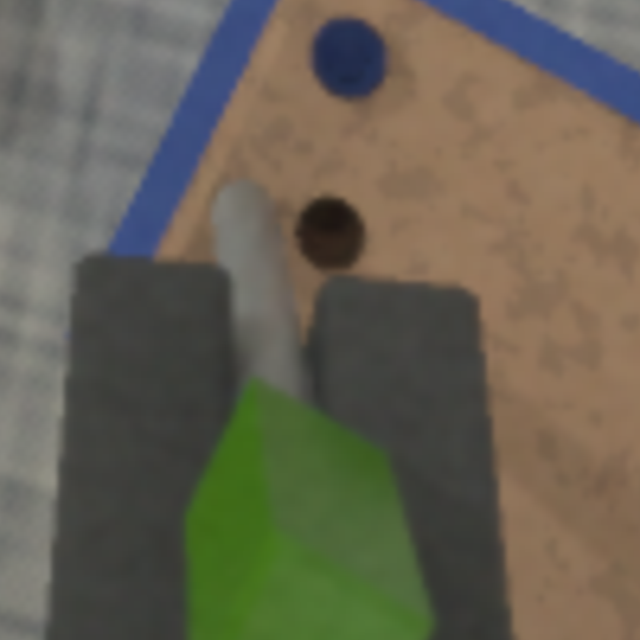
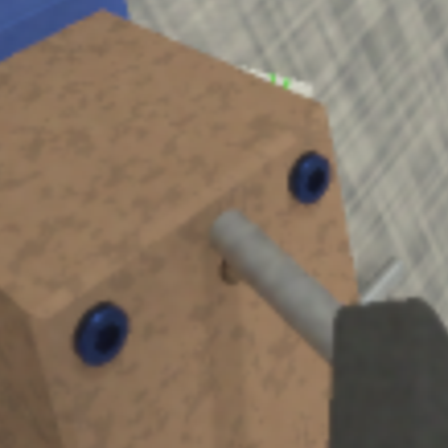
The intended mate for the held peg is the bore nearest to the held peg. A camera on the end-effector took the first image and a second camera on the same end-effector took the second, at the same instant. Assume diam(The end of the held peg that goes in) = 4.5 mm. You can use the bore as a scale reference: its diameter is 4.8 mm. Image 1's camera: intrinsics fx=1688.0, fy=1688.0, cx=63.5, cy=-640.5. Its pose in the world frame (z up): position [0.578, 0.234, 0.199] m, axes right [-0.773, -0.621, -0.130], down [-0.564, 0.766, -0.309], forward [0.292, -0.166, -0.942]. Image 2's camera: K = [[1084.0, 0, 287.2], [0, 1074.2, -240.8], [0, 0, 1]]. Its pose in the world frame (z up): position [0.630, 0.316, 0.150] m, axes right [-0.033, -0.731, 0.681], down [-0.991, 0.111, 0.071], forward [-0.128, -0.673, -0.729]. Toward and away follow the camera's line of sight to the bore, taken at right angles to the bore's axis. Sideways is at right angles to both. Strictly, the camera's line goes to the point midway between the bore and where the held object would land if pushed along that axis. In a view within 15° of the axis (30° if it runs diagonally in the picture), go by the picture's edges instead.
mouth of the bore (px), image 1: (331, 234)
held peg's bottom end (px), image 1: (244, 214)
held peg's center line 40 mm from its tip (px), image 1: (290, 514)
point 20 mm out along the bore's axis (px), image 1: (337, 296)
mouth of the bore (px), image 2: (238, 262)
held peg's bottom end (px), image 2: (226, 230)
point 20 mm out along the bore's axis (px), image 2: (381, 352)
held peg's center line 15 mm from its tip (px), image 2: (322, 322)
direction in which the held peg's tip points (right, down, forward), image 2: [-0.62, -0.23, 0.75]
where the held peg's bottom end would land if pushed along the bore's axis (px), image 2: (216, 223)
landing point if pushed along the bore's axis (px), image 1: (245, 210)
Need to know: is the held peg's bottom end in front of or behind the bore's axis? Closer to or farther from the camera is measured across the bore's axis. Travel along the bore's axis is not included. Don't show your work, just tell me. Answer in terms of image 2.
in front
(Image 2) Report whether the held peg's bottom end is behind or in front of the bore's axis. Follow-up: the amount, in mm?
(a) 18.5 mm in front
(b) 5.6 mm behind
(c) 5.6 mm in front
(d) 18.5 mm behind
c
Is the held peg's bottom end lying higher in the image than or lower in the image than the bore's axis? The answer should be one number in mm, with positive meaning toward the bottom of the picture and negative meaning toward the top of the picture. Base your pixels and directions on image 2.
-2.0
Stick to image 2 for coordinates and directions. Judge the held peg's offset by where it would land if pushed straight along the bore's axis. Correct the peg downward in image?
Yes
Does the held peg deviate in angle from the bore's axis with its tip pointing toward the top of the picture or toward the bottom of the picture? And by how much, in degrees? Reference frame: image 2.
up, 9 degrees
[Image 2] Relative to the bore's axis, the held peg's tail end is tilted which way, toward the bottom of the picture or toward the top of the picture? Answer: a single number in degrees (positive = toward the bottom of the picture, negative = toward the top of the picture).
9
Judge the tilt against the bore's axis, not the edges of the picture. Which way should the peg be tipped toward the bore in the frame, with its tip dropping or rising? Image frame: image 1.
dropping
